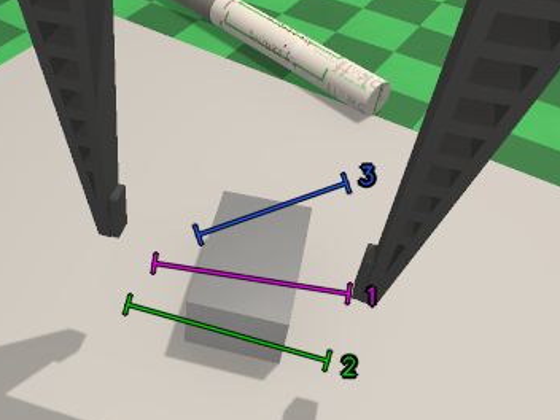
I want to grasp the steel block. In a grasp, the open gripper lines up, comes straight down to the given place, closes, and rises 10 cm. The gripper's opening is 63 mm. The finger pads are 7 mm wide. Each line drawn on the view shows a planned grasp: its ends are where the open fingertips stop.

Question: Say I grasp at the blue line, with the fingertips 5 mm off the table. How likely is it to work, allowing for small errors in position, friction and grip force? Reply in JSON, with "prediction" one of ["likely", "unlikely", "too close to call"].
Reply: {"prediction": "unlikely"}
